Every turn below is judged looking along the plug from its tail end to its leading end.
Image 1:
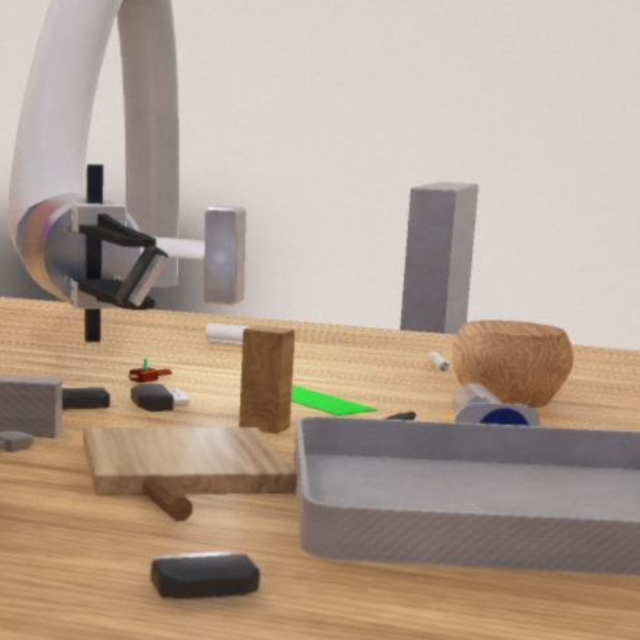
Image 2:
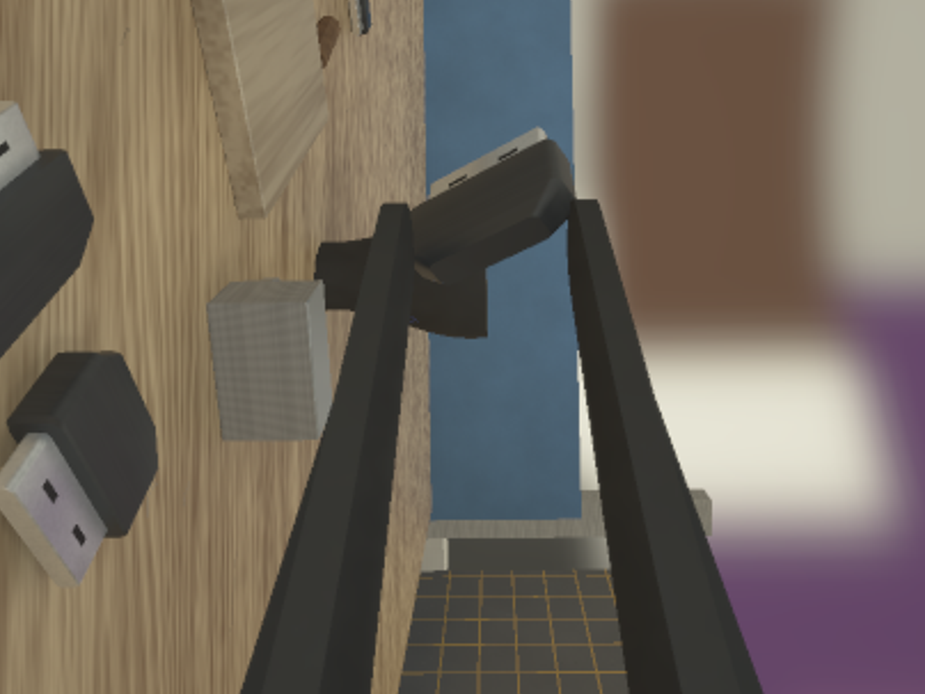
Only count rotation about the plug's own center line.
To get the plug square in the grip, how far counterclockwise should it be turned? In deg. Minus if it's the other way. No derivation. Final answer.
-32
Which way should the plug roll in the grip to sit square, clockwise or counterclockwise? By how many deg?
Clockwise, 32 deg
